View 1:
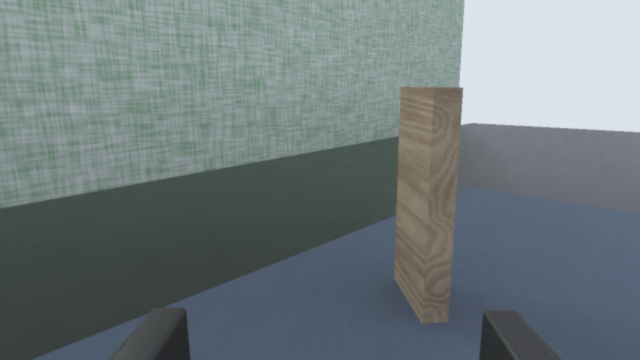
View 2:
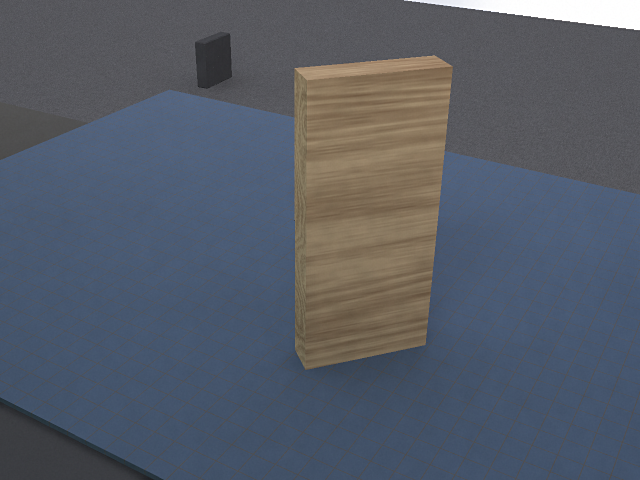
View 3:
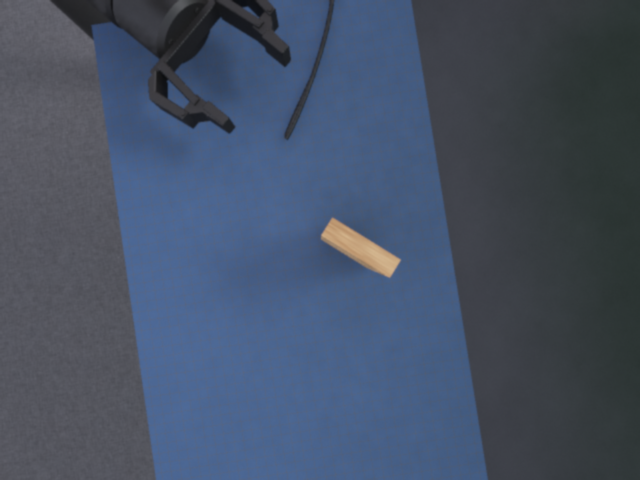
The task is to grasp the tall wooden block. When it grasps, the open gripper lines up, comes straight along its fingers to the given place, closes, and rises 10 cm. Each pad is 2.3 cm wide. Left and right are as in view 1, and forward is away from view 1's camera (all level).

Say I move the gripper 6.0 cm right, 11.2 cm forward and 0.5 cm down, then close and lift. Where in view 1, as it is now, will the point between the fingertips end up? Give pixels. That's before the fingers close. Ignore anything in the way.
(445, 224)

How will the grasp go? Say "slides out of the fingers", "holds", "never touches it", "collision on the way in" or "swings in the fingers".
never touches it
